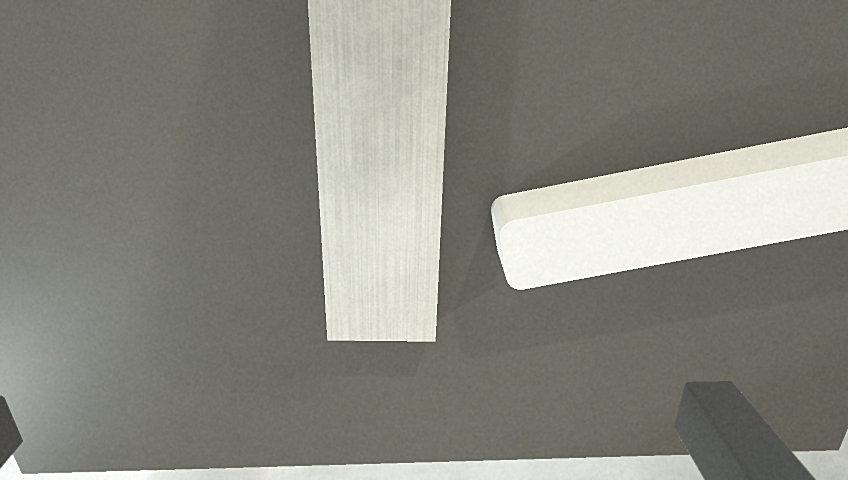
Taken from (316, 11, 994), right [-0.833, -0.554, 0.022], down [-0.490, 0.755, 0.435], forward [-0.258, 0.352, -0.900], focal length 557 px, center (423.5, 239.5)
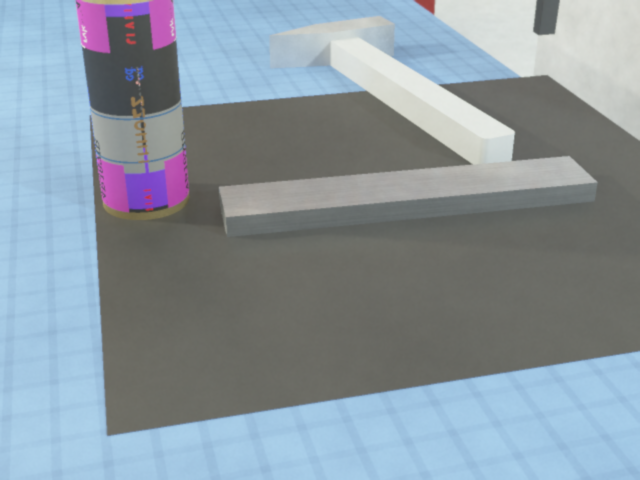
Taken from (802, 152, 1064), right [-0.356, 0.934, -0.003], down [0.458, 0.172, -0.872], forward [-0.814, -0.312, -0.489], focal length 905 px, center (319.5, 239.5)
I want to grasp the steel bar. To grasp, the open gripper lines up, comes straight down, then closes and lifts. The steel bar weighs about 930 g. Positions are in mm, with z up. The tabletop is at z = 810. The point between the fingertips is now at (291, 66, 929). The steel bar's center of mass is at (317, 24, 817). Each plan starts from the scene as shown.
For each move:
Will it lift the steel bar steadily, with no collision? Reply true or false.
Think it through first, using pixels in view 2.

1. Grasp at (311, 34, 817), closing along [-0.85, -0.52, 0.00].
Open fingertips: (405, 159) and (451, 230)
Their height above the table: 7 mm
Way in: clear.
The fingers overlap it by 6 mm from their tips.
Width at the pads: 39 mm
Once gripped, the pads press on it head-on.
Weight: about 930 g
Center of mass: (408, 194), 12 mm horizontally from the middle of where it's gripped
The pads can hold that.
Answer: true

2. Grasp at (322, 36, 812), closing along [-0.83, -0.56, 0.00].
Open fingertips: (399, 172) and (452, 246)
Their height above the table: 2 mm
Way in: clear.
The fingers overlap it by 11 mm from their tips.
Width at the pads: 40 mm
Once gripped, the pads press on it head-on.
Weight: about 930 g
Center of mass: (408, 194), 7 mm horizontally from the middle of where it's gripped
The pads can hold that.
Answer: true

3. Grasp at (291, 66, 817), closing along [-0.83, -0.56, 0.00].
Open fingertips: (456, 153) and (518, 222)
Their height above the table: 7 mm
Way in: clear.
The fingers overlap it by 6 mm from their tips.
Width at the pads: 40 mm
Once gripped, the pads press on it head-on.
Weight: about 930 g
Center of mass: (408, 194), 50 mm horizontally from the middle of where it's gripped
That's more twist than the pads can resist.
Answer: false

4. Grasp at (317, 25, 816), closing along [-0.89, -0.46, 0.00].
Open fingertips: (394, 161) and (426, 233)
Their height above the table: 6 mm
Way in: clear.
The fingers overlap it by 7 mm from their tips.
Width at the pads: 40 mm
Once gripped, the pads press on it about 5° from head-on.
Weight: about 930 g
Center of mass: (408, 194), 1 mm horizontally from the middle of where it's gripped
The pads can hold that.
Answer: true

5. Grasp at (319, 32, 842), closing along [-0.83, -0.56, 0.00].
Open fingertips: (396, 128) and (450, 195)
Their height above the table: 32 mm
Way in: clear.
Between the pads: nothing. They close 19 mm short of it.
Answer: false

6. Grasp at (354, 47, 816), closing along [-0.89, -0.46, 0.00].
Open fingertips: (410, 189) and (448, 273)
Their height above the table: 6 mm
Way in: a finger hits the steel bar at (403, 180).
Answer: false

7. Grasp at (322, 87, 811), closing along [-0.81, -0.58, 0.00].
Open fingertips: (474, 186) and (547, 264)
Their height above the table: 1 mm
Way in: a finger hits the steel bar at (469, 169).
Answer: false

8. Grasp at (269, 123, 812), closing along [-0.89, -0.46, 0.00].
Open fingertips: (555, 160) and (613, 230)
Their height above the table: 2 mm
Way in: clear.
The fingers overlap it by 11 mm from their tips.
Width at the pads: 40 mm
Once gripped, the pads press on it head-on.
Weight: about 930 g
Center of mass: (408, 194), 111 mm horizontally from the middle of where it's gripped
That's more twist than the pads can resist.
Answer: false
